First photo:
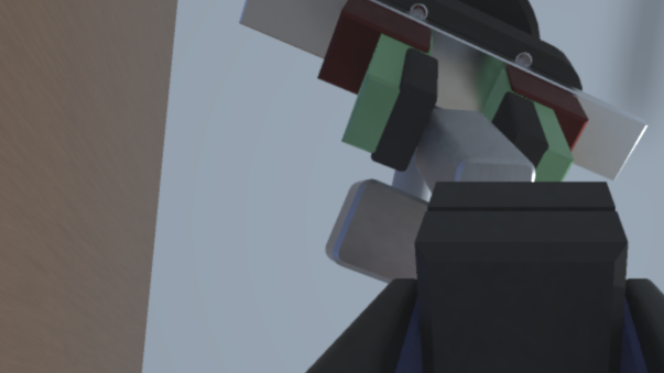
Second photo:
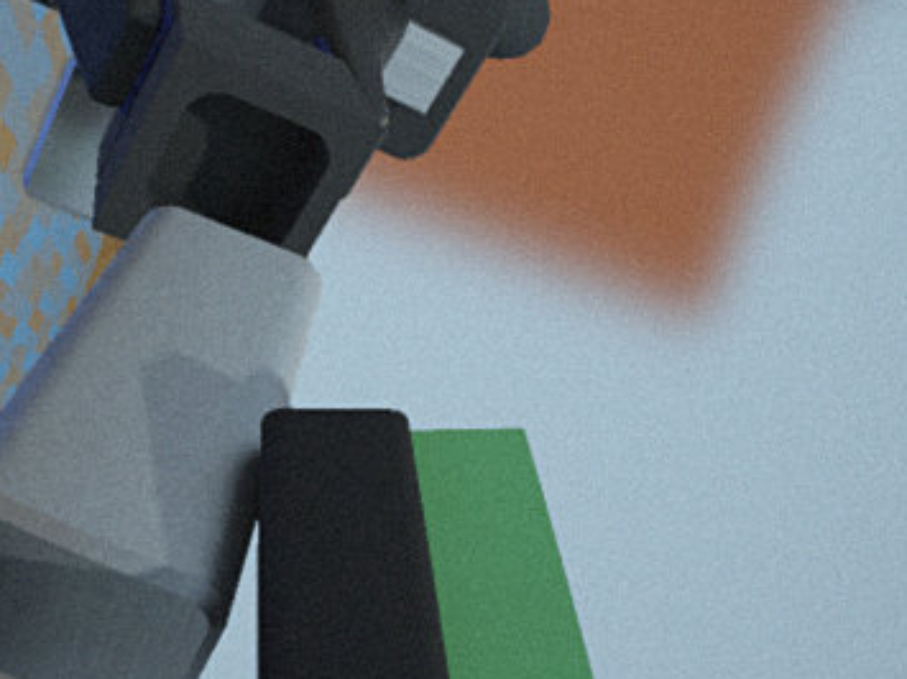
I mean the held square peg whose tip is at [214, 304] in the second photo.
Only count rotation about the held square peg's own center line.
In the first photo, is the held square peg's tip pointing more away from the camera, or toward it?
toward
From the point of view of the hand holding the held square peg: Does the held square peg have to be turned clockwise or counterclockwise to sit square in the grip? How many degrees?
17° counterclockwise
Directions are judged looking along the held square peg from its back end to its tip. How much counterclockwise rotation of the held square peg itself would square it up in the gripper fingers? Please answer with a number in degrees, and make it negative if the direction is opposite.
17
